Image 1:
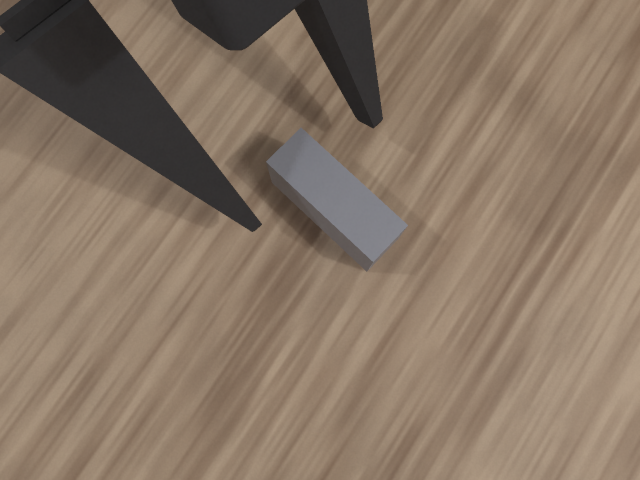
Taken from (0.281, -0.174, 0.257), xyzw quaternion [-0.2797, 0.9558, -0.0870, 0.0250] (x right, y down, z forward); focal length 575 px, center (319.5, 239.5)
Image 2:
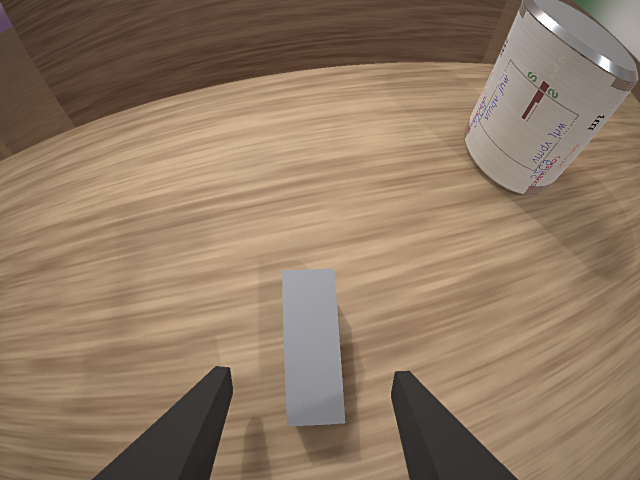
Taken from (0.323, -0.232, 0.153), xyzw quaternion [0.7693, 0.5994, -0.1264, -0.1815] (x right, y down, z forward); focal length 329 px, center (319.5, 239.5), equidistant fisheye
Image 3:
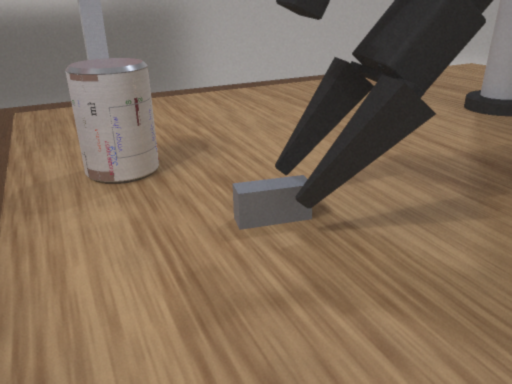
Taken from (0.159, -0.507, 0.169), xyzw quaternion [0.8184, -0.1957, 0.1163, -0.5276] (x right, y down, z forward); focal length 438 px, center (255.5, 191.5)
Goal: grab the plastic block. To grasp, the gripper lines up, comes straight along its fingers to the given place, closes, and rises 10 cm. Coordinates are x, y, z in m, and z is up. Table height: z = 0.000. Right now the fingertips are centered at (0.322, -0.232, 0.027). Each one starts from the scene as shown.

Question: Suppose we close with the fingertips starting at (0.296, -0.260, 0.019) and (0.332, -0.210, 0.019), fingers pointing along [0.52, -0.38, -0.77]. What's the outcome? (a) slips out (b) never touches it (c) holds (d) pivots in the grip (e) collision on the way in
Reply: c

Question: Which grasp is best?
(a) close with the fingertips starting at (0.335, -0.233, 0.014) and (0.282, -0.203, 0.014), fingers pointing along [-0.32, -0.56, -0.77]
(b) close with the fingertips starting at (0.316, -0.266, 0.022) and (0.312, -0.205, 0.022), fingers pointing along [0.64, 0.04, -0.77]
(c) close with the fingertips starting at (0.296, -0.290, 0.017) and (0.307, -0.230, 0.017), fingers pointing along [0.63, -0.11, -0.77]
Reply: (b)

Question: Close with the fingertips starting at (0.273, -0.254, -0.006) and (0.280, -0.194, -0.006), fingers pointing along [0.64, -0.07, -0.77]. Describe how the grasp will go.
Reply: A finger hits the table on the way in.

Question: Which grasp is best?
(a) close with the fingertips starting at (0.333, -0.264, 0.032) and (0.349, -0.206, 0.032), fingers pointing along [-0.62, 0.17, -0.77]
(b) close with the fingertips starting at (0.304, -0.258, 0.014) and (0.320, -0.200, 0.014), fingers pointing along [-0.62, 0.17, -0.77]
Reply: (b)

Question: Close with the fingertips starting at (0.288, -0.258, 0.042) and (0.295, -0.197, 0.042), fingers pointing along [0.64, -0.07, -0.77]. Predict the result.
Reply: The fingers miss it, and close on air.
